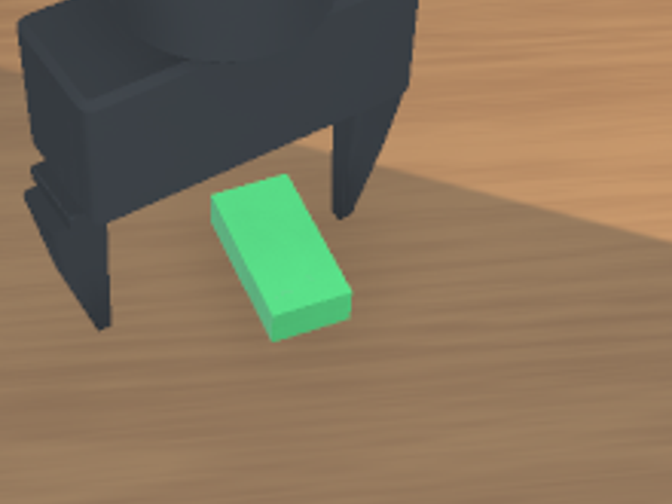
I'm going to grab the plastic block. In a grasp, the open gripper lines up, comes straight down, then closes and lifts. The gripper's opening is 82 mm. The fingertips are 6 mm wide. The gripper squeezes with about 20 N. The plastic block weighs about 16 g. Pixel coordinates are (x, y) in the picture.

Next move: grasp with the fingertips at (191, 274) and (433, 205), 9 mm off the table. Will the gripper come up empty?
No.
